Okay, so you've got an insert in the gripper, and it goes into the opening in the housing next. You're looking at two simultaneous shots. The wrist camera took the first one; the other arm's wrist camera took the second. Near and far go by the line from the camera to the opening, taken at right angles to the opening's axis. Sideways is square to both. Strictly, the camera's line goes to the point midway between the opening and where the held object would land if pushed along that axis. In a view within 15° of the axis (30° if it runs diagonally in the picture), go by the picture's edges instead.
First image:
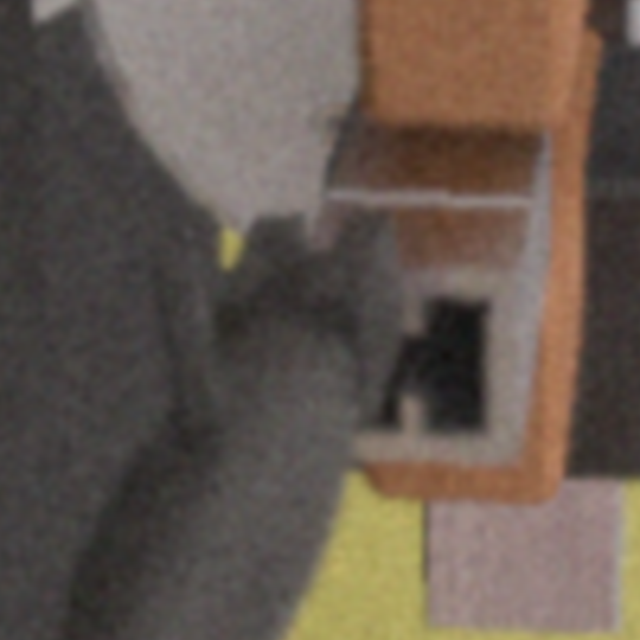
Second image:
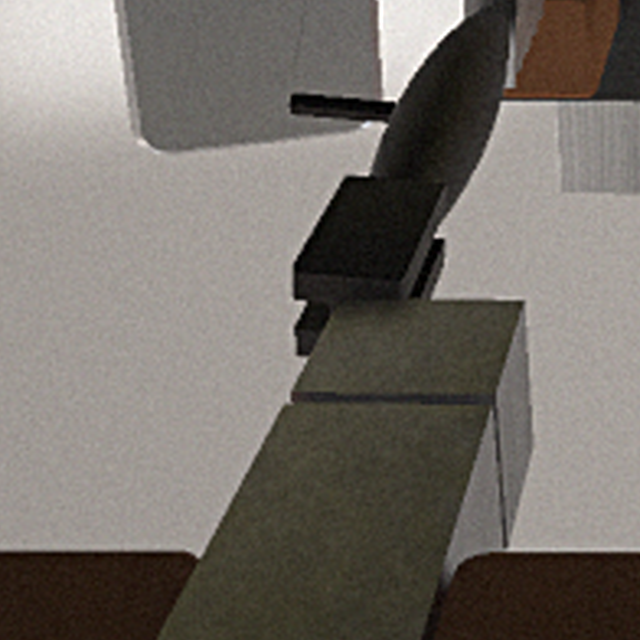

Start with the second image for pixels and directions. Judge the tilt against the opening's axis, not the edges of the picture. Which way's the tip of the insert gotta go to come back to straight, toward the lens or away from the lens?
Toward

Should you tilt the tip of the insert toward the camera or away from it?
toward

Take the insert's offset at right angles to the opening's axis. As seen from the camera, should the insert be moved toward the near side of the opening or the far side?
far

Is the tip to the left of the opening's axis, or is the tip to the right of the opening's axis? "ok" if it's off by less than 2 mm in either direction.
left

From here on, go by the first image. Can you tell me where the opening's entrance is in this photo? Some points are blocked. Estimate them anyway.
(410, 366)

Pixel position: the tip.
(333, 270)

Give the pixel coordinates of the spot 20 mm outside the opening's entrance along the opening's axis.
(350, 592)

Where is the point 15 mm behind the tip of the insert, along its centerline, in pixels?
(264, 422)

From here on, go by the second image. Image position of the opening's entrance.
(439, 373)

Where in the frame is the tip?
(347, 319)

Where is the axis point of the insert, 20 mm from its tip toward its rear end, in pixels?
(434, 140)

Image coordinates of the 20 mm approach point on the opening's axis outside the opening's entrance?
(507, 194)

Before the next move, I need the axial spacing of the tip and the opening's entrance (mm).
0.3 mm

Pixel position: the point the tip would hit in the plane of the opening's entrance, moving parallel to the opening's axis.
(346, 322)

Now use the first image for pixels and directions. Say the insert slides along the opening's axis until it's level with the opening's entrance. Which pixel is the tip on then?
(333, 268)

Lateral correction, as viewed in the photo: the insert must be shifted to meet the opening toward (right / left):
Right

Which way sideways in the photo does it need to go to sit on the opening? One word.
right
